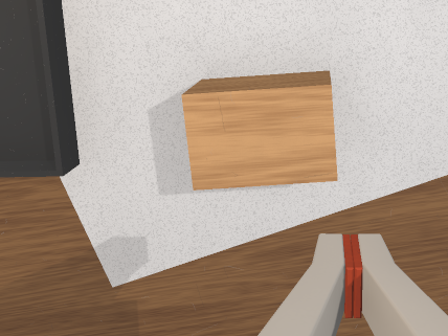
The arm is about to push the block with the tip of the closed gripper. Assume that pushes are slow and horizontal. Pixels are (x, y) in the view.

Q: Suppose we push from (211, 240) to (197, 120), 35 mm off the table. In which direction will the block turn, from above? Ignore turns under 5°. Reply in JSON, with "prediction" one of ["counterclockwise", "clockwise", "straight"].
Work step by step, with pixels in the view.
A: In the view, it goes mostly up.
The center of mass is at (265, 126). Projected to the push's height, it's at (264, 130).
The push's line passes left of the center of mass.
Pushing up, left of the center of mass, turns it clockwise.
Answer: {"prediction": "clockwise"}
